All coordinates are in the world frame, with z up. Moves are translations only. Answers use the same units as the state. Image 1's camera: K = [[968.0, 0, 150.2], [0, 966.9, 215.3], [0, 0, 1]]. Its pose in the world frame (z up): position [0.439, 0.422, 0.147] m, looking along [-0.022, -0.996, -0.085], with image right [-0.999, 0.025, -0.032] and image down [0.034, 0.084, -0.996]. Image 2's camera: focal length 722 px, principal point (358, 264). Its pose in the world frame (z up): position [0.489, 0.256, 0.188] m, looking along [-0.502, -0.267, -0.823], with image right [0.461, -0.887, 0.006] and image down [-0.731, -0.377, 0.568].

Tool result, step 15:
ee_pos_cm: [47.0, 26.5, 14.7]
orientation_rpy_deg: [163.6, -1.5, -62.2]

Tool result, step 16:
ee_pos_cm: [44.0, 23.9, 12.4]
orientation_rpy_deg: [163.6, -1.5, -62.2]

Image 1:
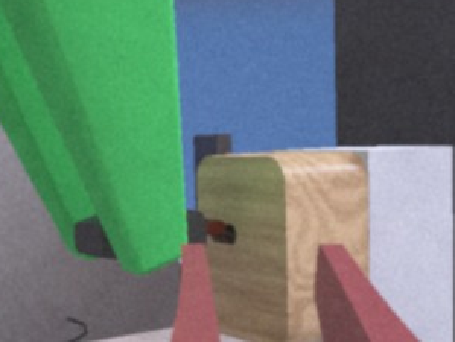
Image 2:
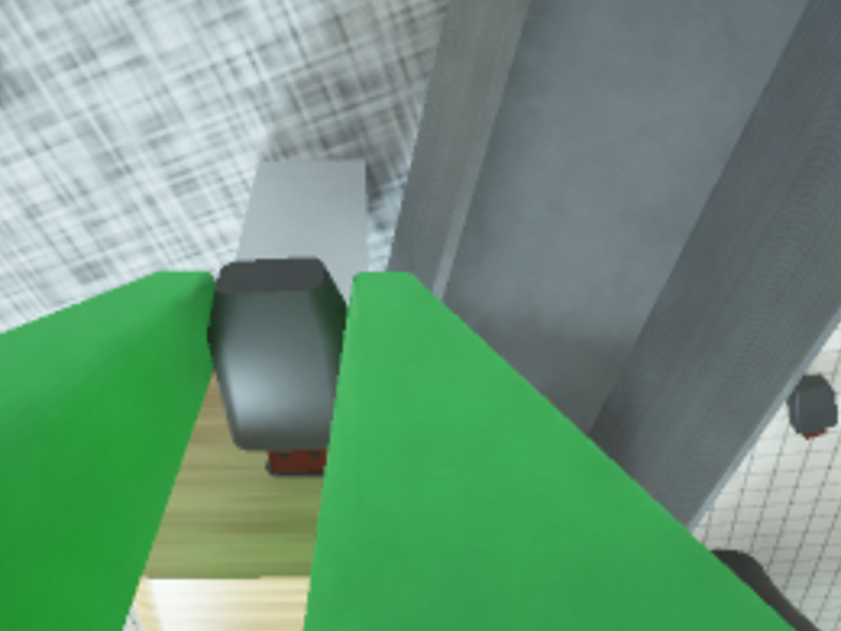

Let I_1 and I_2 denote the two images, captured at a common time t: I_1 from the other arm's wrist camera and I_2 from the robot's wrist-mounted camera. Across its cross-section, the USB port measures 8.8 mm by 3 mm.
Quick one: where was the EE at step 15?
[47.0, 26.5, 14.7]
